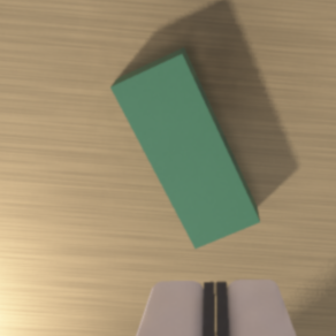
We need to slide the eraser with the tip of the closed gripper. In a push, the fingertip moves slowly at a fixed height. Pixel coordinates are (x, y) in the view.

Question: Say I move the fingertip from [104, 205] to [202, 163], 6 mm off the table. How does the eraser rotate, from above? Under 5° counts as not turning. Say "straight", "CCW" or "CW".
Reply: CCW
